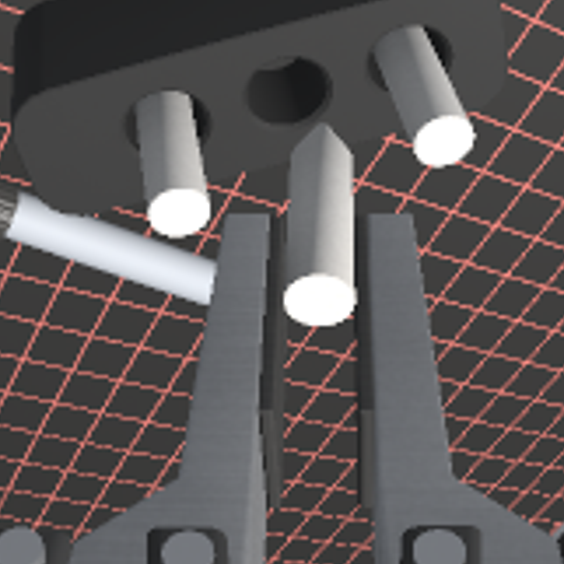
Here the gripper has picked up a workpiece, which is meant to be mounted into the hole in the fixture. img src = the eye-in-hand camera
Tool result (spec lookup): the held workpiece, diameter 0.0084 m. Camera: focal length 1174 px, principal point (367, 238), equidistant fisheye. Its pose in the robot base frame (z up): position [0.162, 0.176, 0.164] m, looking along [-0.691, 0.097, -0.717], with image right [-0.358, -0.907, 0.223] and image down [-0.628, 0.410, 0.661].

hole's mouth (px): (287, 94)
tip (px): (321, 129)
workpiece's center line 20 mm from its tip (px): (320, 220)
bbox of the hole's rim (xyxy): [247, 60, 327, 128]
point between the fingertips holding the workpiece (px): (319, 265)
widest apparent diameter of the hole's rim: 82 px
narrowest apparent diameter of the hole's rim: 66 px
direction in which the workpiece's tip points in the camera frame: [-0.02, -0.65, 0.76]
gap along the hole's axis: 0.0091 m
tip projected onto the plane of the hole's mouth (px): (309, 92)

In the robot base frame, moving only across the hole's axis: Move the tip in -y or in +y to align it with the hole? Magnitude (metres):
+y, 0.0030 m

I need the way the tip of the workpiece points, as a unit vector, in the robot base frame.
[-0.11, -0.17, -0.98]

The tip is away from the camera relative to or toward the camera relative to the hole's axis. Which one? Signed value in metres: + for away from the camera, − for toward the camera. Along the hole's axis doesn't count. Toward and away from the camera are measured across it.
0.0008

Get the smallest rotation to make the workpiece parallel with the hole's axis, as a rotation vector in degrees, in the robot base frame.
[10, -6, 0]

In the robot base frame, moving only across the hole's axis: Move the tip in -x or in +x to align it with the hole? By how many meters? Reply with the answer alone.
+x, 0.0013 m

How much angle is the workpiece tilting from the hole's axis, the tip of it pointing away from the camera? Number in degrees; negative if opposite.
5

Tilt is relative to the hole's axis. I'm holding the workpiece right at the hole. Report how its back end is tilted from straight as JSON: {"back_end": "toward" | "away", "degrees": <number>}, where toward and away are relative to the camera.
{"back_end": "toward", "degrees": 5}

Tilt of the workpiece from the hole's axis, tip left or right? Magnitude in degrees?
right, 11°

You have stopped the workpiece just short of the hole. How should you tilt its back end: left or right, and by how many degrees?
Right, 11°
